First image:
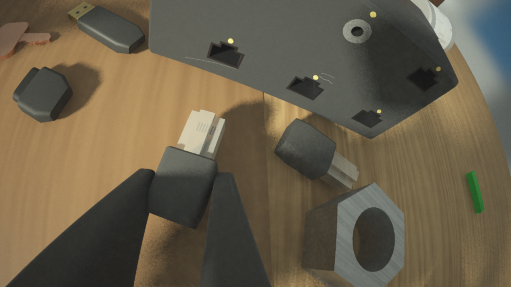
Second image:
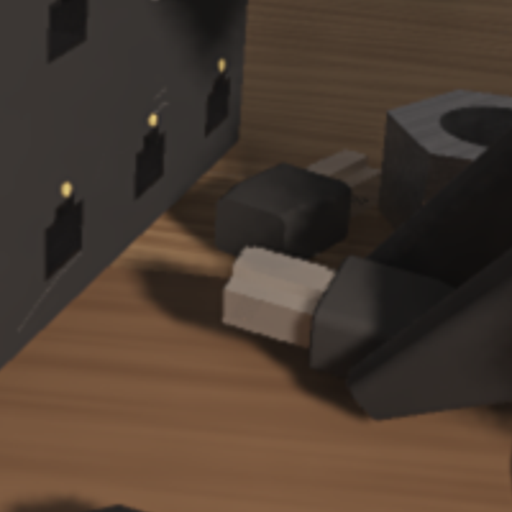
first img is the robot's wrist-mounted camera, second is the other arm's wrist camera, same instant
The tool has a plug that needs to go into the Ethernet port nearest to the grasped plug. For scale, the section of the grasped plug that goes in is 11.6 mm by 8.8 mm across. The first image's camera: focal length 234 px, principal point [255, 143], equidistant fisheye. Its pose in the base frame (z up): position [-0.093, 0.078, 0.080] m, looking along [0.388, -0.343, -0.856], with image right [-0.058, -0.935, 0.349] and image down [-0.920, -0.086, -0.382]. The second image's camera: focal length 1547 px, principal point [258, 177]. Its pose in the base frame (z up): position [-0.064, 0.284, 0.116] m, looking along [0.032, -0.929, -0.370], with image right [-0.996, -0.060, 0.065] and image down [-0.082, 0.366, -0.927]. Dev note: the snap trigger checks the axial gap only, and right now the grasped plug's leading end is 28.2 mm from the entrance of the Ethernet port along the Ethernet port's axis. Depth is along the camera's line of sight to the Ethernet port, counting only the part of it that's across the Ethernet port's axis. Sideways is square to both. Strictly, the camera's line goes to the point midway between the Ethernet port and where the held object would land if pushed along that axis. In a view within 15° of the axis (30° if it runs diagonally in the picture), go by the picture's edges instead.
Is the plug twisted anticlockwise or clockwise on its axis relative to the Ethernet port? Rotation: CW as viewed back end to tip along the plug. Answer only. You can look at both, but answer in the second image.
Anticlockwise
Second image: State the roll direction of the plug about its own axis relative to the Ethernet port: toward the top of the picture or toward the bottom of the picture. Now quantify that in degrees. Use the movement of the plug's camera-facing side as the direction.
13 degrees down
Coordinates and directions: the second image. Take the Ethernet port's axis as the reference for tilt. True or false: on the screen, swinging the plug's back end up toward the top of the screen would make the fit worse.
False
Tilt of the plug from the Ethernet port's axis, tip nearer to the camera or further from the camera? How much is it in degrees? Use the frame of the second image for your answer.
1 degree further
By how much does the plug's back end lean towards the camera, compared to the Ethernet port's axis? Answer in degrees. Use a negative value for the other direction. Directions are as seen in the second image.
1
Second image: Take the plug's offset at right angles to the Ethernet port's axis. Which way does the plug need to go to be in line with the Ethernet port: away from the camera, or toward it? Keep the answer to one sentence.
It needs to go toward the camera.
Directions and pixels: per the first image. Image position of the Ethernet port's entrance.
[225, 55]
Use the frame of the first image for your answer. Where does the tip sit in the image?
[209, 119]
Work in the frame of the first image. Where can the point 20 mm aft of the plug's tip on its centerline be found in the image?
[188, 173]
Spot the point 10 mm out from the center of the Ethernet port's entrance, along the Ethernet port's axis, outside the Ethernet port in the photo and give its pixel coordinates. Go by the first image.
[217, 73]
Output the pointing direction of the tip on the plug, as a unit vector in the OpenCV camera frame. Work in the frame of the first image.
[0.25, -0.87, 0.42]
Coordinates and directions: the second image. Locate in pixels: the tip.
[237, 283]
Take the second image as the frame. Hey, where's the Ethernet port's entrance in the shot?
[63, 239]
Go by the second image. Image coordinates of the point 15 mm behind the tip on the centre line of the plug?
[327, 310]
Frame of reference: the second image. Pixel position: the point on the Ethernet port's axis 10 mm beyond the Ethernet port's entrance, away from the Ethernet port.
[122, 251]
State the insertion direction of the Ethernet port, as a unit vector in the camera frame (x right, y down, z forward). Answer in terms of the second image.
[-0.95, -0.17, 0.27]
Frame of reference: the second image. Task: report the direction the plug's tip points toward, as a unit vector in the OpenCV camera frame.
[-0.92, -0.25, 0.29]
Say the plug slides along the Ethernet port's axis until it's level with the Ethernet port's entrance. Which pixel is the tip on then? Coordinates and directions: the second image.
[71, 249]
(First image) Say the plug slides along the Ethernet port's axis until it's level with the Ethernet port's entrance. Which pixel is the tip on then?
[229, 63]
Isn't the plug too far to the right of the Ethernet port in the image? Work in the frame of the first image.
Yes
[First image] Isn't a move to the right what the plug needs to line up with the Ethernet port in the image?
No
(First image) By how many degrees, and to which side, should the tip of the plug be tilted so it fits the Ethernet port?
3° to the left
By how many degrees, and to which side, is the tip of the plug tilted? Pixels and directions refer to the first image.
3° to the right
